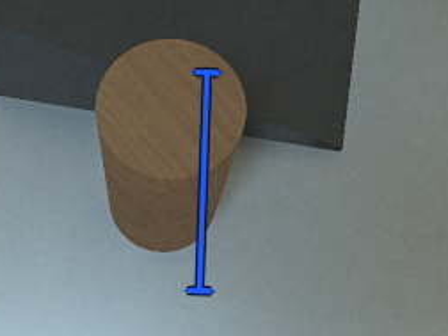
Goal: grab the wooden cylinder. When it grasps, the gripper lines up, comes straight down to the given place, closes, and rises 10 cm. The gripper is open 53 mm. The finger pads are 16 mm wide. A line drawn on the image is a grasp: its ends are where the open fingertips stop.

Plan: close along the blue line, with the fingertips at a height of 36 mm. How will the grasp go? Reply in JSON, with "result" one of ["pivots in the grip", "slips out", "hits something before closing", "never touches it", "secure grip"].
{"result": "secure grip"}
